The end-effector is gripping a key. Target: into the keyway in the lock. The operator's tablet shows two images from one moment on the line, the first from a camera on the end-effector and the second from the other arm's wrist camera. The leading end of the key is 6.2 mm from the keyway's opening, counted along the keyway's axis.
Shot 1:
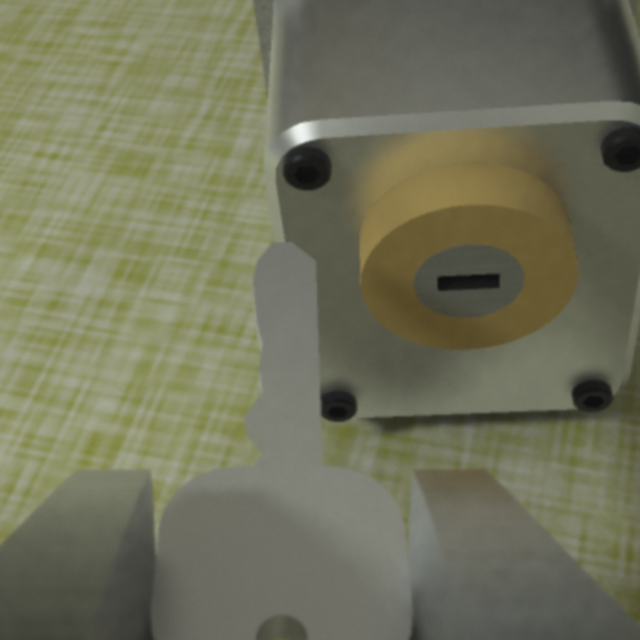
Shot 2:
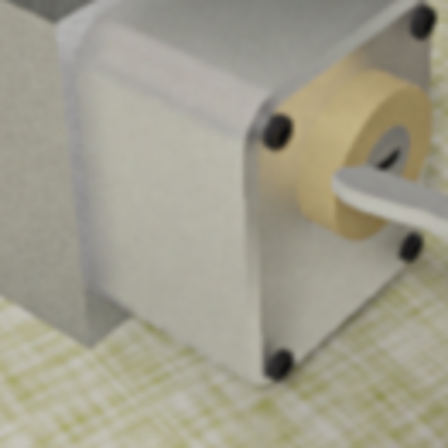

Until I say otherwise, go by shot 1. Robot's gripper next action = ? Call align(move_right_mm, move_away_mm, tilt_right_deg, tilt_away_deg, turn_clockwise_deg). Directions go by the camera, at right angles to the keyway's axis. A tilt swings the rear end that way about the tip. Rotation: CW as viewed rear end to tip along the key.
align(21.2, 13.1, -2, 5, -6)

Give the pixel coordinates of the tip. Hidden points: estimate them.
(282, 251)

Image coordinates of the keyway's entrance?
(468, 282)

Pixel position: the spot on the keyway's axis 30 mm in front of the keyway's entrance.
(492, 500)

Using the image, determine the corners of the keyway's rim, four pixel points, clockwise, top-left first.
(437, 276), (500, 272), (499, 288), (437, 291)

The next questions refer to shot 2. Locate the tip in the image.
(336, 178)

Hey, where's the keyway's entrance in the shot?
(385, 164)

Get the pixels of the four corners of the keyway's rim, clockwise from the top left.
(371, 169), (399, 146), (398, 160), (370, 183)

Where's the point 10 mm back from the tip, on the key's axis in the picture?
(396, 200)

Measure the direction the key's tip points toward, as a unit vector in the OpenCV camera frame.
[-0.82, -0.29, 0.50]

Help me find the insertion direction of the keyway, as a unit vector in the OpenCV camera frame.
[-0.79, -0.37, 0.48]

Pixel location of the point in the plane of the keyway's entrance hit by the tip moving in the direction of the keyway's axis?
(301, 161)

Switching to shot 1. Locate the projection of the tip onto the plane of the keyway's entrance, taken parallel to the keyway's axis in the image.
(283, 211)
